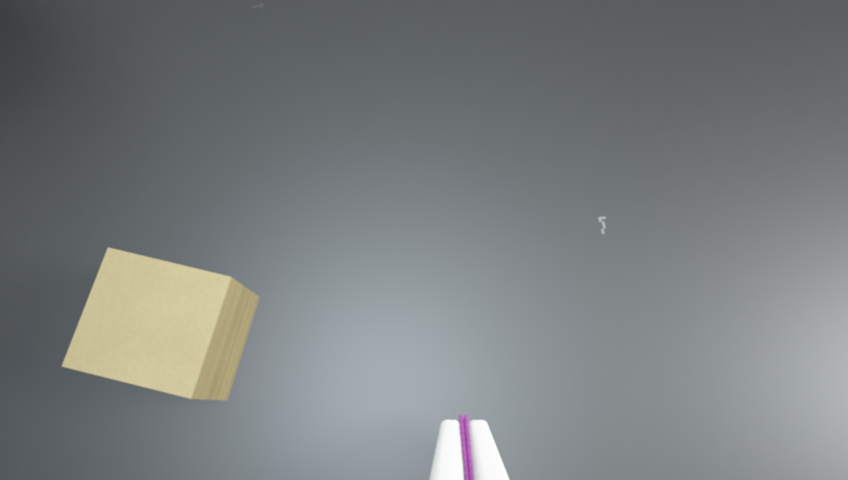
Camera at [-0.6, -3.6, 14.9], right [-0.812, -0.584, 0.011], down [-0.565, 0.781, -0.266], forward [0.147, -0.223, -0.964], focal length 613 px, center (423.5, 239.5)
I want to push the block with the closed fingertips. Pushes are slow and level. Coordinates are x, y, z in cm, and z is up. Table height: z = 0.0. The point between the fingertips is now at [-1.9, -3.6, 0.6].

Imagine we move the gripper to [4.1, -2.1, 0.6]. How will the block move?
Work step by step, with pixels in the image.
The push goes from [461, 444] to [210, 342].
In the image, it goes mostly left.
The center of mass is at [170, 328]. Projected to the push's height, it's at [180, 331].
The push's line passes through the center of mass.
Pushing left, through the center of mass, slides it with almost no turn.
Answer: It slides along with almost no turn.
